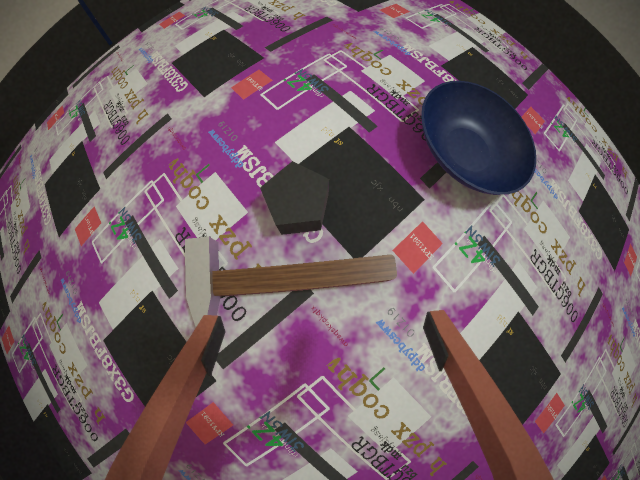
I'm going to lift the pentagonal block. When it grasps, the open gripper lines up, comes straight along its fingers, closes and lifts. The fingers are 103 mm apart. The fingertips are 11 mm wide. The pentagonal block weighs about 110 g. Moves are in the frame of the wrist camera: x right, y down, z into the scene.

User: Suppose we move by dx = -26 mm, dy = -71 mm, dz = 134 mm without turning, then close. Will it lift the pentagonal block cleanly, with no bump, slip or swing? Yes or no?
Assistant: No

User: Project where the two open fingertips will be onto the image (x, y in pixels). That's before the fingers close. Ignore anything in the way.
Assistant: (241, 210) and (348, 207)

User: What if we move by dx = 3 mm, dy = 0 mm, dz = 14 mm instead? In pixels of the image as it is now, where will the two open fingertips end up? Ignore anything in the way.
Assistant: (236, 317) and (420, 312)

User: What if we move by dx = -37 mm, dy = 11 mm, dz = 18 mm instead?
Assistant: (178, 327) and (348, 332)
